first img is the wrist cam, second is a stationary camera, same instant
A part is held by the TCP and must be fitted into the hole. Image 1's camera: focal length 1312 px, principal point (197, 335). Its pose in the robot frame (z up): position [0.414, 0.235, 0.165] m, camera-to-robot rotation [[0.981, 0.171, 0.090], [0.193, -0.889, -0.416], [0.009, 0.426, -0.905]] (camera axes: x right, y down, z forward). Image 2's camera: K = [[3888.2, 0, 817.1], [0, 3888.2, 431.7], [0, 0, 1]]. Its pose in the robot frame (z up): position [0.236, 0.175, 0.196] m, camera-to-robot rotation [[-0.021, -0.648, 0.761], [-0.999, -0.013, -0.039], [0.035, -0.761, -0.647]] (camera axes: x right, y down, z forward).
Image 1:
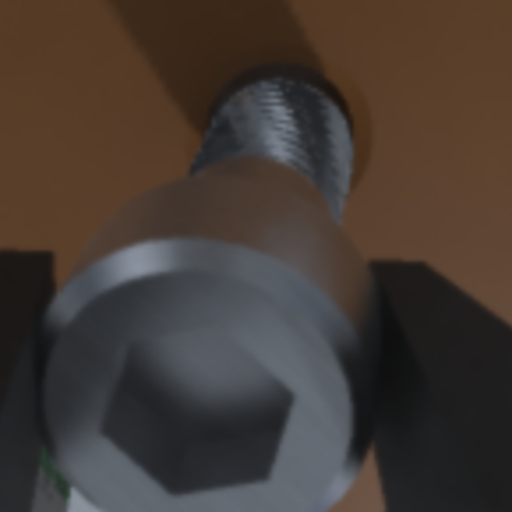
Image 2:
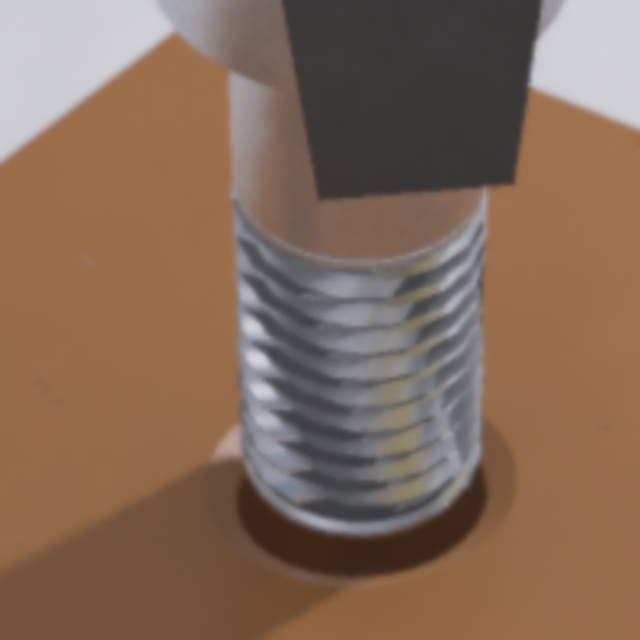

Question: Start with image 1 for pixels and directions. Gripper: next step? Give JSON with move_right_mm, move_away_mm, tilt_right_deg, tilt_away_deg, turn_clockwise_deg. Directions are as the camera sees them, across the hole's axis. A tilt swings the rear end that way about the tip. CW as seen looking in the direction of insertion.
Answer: {"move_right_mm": 0.0, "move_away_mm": 0.0, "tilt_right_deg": 10, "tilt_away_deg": 1, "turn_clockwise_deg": 0}
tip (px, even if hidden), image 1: (280, 147)
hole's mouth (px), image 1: (279, 139)
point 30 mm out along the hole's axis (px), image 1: (300, 236)
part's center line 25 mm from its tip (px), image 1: (253, 231)
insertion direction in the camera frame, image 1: [-0.01, -0.43, 0.90]
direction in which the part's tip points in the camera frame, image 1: [0.16, -0.44, 0.89]
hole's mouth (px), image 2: (361, 481)
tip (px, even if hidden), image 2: (359, 450)
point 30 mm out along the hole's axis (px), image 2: (341, 116)
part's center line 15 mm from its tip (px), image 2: (359, 298)
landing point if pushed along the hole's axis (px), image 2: (361, 481)
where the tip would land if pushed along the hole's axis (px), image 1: (279, 140)
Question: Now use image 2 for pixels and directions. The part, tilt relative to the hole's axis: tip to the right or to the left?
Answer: left
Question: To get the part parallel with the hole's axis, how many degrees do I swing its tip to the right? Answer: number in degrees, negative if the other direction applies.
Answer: 2
